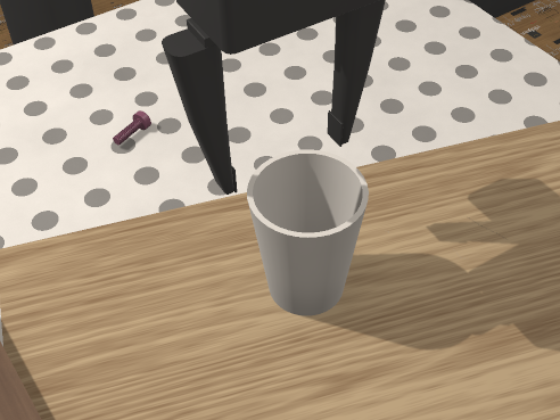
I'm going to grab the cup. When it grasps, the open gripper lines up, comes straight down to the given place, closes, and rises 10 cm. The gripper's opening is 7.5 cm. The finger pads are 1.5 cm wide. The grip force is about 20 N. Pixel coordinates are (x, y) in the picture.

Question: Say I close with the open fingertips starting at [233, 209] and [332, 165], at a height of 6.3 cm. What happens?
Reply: It slips out as the fingers close.
